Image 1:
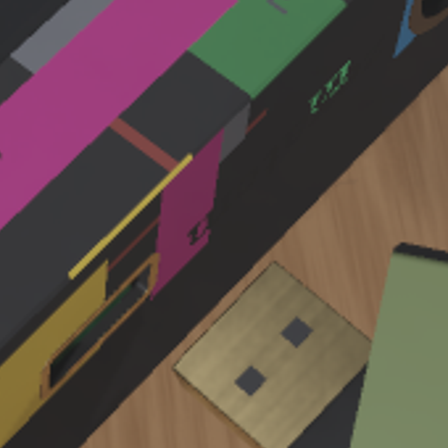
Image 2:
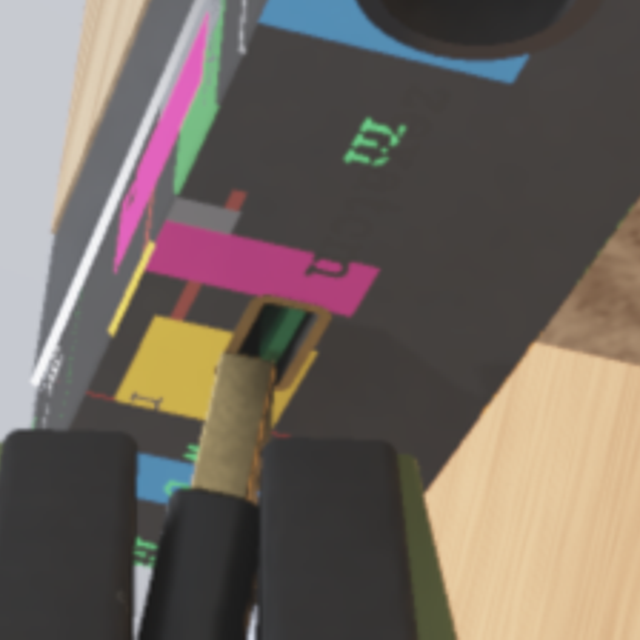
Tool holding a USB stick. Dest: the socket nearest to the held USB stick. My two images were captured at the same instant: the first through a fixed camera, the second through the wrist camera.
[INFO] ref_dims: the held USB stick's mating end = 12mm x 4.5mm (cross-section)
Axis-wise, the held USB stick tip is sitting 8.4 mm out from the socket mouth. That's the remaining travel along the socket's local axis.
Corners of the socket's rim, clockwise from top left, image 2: (264, 300), (320, 313), (278, 386), (224, 374)
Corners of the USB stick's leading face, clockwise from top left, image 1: (273, 258), (282, 279), (180, 386), (169, 366)
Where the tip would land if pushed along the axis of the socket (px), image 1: (146, 260)
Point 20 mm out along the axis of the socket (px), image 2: (257, 562)
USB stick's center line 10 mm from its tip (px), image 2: (222, 505)
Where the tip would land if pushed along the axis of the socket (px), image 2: (253, 302)
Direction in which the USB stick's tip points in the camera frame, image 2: [0.21, -0.73, 0.65]
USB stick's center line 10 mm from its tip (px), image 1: (318, 400)
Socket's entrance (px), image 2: (271, 344)
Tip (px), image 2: (247, 390)
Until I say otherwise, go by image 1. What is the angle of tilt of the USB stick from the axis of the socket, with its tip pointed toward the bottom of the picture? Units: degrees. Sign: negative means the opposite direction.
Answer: -3
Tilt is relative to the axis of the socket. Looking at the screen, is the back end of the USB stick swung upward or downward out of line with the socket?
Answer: downward
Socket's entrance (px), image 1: (99, 325)
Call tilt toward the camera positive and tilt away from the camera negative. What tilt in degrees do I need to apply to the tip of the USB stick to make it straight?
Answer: +8°
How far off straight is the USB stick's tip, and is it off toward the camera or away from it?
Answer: 8°, away from the camera
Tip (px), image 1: (226, 322)
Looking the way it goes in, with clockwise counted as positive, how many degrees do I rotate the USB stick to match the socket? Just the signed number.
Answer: +15
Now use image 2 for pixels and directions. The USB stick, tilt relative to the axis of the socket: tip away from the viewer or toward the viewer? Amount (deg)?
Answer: 4° toward
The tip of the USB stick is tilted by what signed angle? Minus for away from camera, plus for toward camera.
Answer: +4°
